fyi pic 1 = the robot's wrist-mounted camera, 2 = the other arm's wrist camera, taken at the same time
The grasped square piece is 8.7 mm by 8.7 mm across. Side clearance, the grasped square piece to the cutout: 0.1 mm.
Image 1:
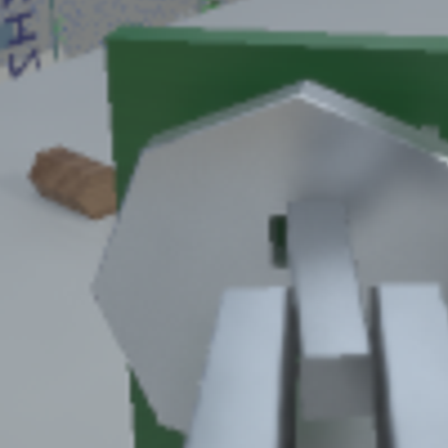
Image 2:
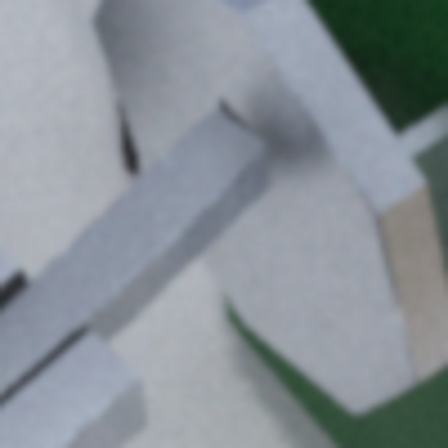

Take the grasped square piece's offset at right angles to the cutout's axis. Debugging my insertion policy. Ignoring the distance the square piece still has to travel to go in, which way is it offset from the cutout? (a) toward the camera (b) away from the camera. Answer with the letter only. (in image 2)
a
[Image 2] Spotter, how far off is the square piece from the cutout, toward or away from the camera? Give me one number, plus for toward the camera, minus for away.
+4.8 mm
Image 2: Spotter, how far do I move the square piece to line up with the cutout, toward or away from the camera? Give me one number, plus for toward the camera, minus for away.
-4.8 mm
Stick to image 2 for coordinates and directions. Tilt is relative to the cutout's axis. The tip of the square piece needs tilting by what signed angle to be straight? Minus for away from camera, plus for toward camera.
+5°
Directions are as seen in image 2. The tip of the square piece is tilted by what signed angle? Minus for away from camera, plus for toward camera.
-5°
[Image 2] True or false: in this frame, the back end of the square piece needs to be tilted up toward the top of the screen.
True
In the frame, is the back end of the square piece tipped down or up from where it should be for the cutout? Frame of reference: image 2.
down
